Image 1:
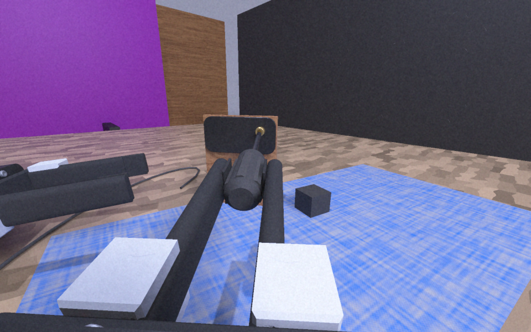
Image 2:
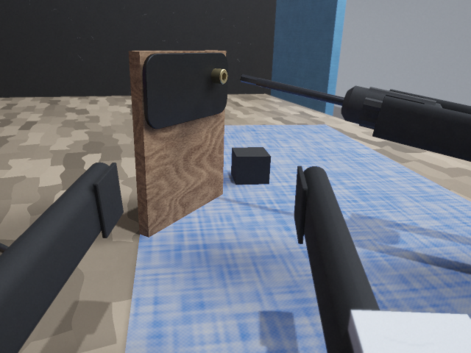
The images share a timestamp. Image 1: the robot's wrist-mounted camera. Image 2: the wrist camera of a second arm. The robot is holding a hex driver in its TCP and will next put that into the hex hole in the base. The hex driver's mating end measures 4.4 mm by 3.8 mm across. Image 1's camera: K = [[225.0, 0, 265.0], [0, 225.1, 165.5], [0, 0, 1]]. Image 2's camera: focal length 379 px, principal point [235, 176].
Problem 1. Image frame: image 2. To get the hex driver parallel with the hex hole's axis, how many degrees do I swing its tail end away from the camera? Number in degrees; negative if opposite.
-6
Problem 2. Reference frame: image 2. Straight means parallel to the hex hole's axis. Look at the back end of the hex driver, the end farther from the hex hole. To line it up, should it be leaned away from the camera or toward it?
Toward it
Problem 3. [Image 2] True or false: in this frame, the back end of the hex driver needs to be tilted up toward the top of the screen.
True
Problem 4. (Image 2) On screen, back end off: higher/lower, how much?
Lower, 7°
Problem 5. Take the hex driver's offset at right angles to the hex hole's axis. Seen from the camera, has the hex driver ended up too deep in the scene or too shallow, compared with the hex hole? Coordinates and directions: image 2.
Too deep
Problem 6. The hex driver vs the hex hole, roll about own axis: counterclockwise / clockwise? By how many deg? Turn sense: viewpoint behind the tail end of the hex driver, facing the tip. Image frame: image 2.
Unclear from this view: probably between 9° clockwise and 41° counterclockwise. I'd look again from closer, or from another side.
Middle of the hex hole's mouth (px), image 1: [259, 132]
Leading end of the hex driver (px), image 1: [259, 133]
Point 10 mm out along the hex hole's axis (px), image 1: [257, 133]
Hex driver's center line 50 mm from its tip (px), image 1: [253, 155]
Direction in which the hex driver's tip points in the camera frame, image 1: [0.06, -0.42, 0.91]
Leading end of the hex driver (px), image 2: [241, 78]
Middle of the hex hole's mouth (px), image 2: [224, 76]
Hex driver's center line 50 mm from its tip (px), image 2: [327, 98]
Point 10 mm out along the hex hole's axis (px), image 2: [239, 78]
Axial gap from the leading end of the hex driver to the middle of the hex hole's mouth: 10.5 mm
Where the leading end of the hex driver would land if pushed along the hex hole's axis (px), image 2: [225, 76]
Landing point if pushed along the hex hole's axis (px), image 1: [261, 132]
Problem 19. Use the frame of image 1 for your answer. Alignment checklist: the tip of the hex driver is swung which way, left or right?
left
